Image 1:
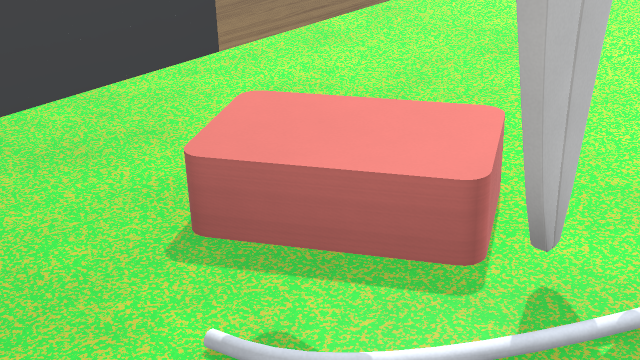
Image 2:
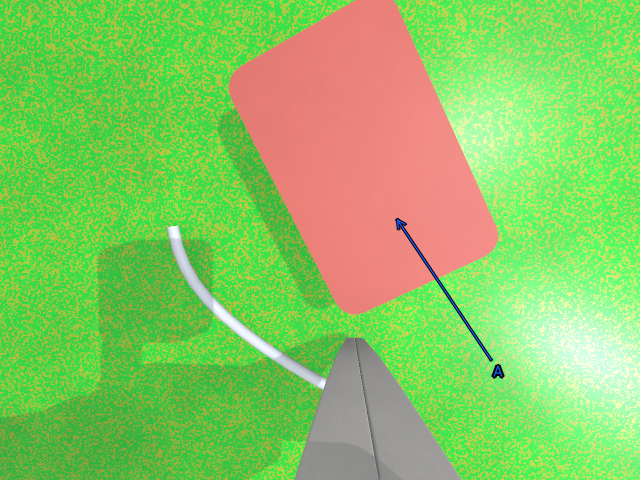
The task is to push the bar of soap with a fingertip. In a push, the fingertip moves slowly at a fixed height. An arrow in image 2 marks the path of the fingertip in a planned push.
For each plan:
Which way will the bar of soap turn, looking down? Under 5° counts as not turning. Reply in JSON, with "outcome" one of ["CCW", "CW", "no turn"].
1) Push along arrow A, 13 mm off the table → {"outcome": "no turn"}
